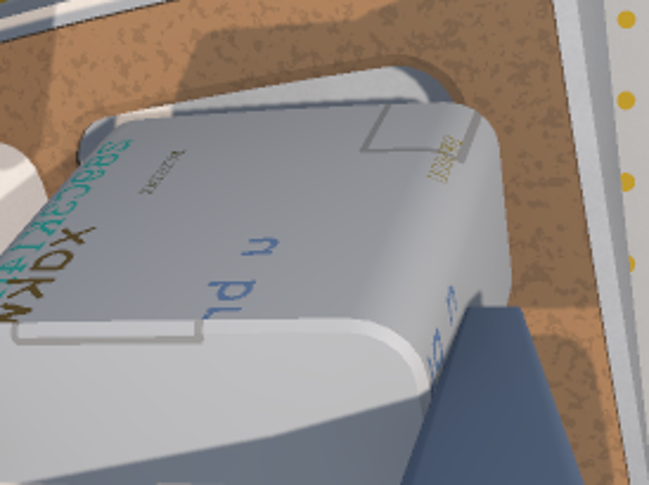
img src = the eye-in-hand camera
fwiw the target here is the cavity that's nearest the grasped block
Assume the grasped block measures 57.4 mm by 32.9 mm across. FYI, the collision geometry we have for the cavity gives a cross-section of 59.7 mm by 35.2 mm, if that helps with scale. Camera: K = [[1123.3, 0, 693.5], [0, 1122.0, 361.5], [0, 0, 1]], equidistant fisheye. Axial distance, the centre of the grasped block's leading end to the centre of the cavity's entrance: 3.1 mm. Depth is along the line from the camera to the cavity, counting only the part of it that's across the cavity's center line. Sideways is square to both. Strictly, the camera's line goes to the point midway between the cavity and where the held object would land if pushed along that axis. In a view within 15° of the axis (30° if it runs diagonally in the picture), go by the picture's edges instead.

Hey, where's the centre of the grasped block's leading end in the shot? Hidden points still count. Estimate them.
(304, 215)

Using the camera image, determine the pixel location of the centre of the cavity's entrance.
(268, 209)

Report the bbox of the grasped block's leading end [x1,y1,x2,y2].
[104, 104, 509, 310]

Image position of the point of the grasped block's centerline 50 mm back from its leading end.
(177, 455)

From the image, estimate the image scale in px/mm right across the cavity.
6.9

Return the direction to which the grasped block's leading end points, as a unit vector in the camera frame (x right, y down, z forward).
[0.00, -0.60, 0.80]

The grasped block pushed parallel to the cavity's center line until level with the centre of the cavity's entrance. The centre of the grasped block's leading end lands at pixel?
(310, 205)

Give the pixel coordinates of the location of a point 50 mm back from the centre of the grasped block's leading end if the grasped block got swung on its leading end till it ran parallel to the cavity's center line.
(171, 426)

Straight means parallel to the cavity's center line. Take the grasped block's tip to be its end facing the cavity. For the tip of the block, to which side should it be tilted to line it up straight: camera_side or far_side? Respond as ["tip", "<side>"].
["tip", "far_side"]

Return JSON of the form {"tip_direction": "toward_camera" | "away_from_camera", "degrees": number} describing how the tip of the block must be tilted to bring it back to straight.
{"tip_direction": "away_from_camera", "degrees": 3.7}

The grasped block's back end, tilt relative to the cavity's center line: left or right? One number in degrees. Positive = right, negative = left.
2.5

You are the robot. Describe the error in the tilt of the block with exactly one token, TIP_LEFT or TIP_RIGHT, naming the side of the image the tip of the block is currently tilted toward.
TIP_LEFT

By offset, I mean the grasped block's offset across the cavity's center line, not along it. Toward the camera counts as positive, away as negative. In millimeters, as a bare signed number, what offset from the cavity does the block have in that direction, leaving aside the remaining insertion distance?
4.6

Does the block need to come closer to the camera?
No.

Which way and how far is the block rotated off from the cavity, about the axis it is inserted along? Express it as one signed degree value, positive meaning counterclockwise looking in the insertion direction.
-5.8°
